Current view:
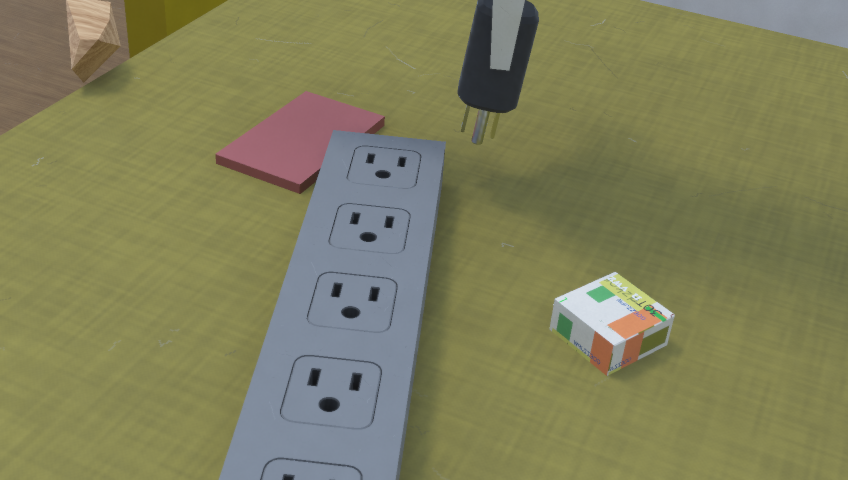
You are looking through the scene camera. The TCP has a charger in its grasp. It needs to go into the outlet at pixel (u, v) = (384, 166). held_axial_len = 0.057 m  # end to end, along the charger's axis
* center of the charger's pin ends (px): (476, 137)
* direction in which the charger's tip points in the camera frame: [-0.20, 0.86, 0.46]
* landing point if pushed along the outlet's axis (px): (476, 144)
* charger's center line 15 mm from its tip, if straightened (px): (480, 105)
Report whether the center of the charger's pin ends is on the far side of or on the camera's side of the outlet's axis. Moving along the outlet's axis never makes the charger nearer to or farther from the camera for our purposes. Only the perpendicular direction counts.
far side
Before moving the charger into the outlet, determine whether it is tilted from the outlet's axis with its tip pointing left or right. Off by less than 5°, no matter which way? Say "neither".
left
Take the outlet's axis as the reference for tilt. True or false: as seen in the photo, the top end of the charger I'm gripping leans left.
False
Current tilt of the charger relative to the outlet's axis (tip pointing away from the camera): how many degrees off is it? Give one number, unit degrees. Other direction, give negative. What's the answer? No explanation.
-7
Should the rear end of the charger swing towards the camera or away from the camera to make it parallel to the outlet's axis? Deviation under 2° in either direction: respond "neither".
towards
